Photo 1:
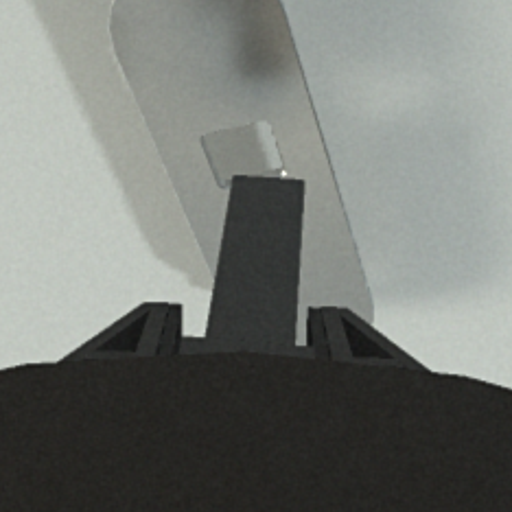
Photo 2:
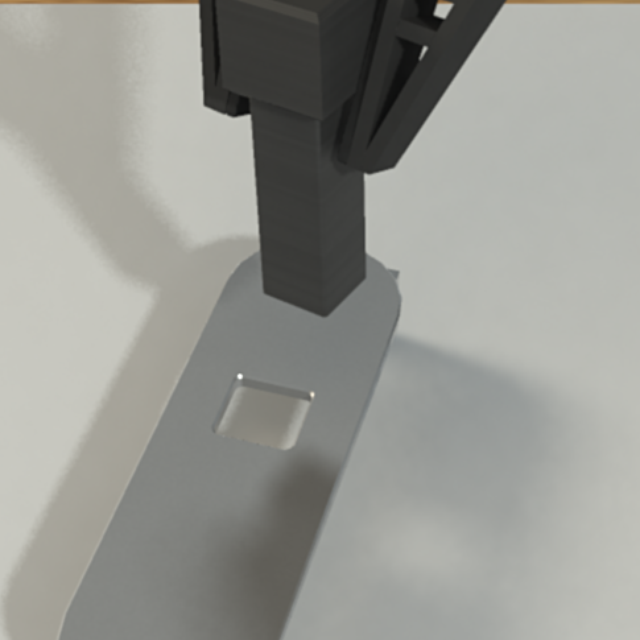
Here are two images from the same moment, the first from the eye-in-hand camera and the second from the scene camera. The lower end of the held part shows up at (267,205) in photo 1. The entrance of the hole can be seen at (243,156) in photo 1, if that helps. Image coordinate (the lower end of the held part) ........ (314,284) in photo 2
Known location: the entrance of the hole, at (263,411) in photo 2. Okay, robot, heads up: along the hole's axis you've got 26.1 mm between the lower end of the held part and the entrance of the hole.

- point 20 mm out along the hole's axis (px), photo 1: (241,220)
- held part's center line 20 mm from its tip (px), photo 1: (258,284)
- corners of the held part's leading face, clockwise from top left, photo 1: (231,174), (305,179), (301,236), (231,230)
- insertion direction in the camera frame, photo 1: [0.03, -0.58, 0.82]
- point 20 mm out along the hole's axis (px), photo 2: (262,330)
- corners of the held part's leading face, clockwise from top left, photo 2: (261,292), (304,251), (368,276), (325,318)
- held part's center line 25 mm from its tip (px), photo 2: (309,160)
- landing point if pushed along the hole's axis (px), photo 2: (312,391)
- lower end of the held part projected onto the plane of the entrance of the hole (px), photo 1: (266,121)
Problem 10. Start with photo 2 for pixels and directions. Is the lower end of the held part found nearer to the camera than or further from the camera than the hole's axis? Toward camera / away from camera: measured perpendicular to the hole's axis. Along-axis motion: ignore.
further
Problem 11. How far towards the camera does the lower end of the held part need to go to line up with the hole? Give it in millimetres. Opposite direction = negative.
4.8
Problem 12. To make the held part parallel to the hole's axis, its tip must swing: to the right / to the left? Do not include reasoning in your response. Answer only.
left
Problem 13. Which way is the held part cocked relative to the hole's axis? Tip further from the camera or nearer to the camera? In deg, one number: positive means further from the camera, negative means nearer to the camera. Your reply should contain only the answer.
-4
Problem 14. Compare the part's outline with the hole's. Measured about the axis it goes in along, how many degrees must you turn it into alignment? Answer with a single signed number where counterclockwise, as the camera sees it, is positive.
+17 degrees
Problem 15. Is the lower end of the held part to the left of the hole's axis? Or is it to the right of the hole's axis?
right
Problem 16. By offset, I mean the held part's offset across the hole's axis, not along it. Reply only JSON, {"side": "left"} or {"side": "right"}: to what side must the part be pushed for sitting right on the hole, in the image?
{"side": "left"}
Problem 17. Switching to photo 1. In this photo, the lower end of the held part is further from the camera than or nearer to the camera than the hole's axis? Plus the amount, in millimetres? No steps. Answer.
nearer, 8.7 mm
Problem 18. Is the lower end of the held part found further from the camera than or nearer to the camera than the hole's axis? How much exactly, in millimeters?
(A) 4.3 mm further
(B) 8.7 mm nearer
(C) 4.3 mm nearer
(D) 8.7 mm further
B
